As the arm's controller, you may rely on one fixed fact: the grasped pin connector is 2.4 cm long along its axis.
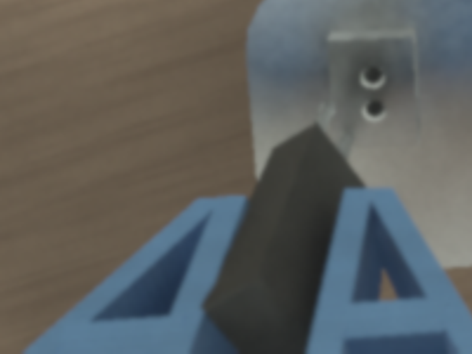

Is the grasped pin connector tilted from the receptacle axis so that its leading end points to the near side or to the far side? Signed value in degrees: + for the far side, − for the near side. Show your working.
Leading end at [338, 121]
20 mm back along its center line: [280, 286]
If it were straight, that would be at [280, 286]
The difference has a component of 0.0 px to the near side
At about 12.31 px/mm, that's 0.0 / 12.31 = 0.0 mm
Its rear end leans asin(0.0 / 20) = 0° that way
Answer: 0
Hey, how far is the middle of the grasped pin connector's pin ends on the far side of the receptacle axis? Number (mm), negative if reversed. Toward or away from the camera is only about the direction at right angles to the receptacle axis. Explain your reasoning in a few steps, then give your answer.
Leading end at [338, 121], receptacle at [373, 93]
Gap along the axis ≈ 0.2 mm
Pushed straight in, it lands at [338, 120]
Its miss has a component of 34.0 px to the far side
Scale that way ≈ 9.59 px/mm
Offset = 34.0 / 9.59 = 3.5 mm
Answer: +3.5
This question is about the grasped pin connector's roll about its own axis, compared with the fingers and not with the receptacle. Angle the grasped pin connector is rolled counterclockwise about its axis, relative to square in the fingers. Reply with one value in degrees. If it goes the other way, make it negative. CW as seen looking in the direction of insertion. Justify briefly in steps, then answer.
Across its leading end, its midline runs from [323, 102] to [352, 139]
Square in the fingers, that would run from [336, 98] to [339, 143]
So it's rolled about 31° counterclockwise
Answer: +31
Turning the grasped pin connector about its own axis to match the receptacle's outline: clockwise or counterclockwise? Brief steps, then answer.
Across its leading end, its midline runs from [323, 102] to [352, 139]
Matched to the receptacle, that would run from [336, 98] to [339, 143]
So it's rolled about 31° counterclockwise
Answer: clockwise
